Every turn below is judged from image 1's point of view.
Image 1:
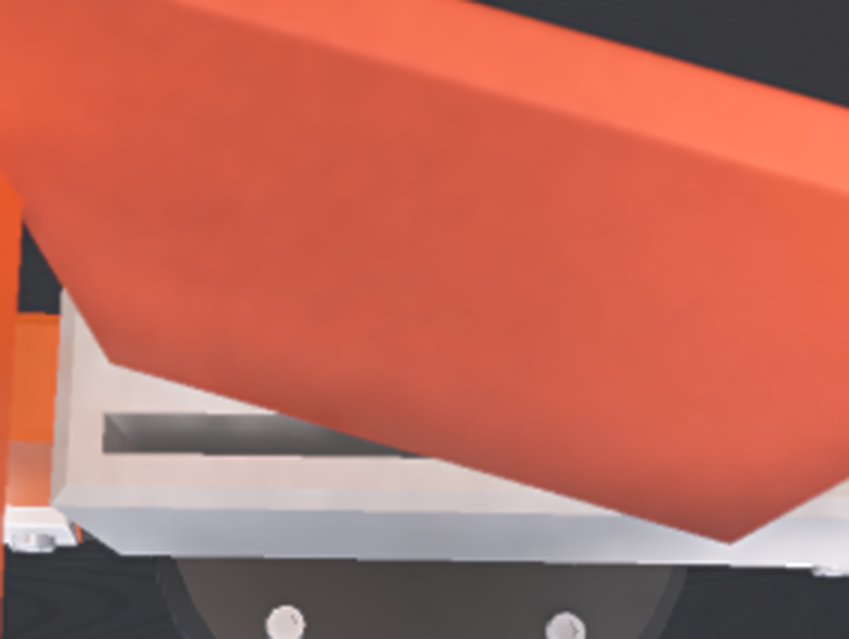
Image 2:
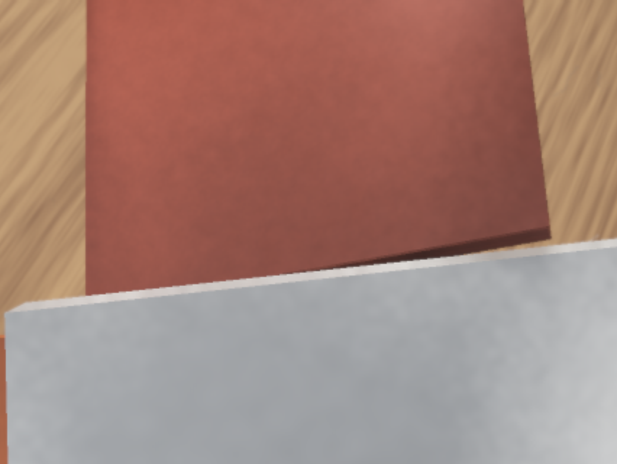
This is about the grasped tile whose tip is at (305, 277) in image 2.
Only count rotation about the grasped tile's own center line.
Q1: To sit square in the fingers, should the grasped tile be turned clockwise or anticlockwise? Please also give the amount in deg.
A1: Anticlockwise, 15.2°

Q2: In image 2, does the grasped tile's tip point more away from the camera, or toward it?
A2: Toward
